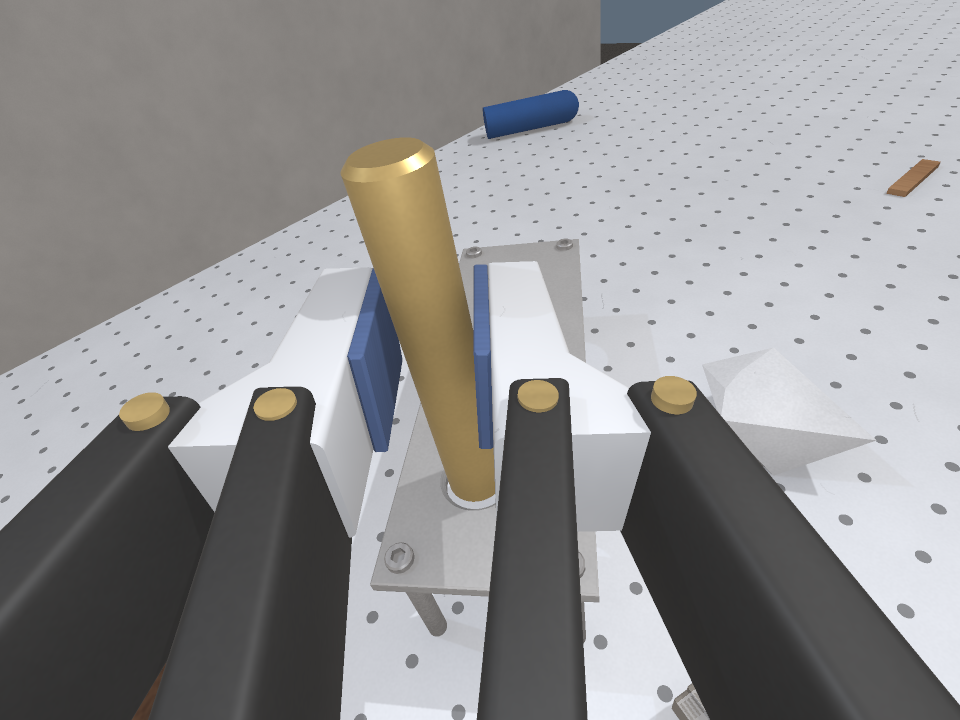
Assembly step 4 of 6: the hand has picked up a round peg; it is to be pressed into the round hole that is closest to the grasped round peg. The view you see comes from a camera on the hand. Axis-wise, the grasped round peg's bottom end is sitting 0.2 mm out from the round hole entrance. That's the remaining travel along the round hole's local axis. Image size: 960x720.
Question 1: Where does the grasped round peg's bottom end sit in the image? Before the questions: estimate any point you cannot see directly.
x=477, y=480

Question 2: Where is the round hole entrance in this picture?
x=477, y=476

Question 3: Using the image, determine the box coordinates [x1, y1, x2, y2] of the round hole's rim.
[444, 450, 510, 506]

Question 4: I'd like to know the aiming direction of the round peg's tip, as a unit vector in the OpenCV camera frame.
[0.16, 0.73, 0.66]

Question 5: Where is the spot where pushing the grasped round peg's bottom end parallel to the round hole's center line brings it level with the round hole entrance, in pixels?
x=477, y=480

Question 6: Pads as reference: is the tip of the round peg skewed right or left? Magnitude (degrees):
7° right

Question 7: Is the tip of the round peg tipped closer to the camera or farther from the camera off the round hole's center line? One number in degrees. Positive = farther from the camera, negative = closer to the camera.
0

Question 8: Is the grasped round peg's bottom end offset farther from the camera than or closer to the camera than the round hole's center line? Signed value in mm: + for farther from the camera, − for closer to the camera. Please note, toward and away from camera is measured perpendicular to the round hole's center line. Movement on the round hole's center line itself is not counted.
-1.1

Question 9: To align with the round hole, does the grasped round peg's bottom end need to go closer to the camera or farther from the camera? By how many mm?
1.1 mm farther

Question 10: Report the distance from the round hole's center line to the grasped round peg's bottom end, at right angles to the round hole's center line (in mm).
1.1
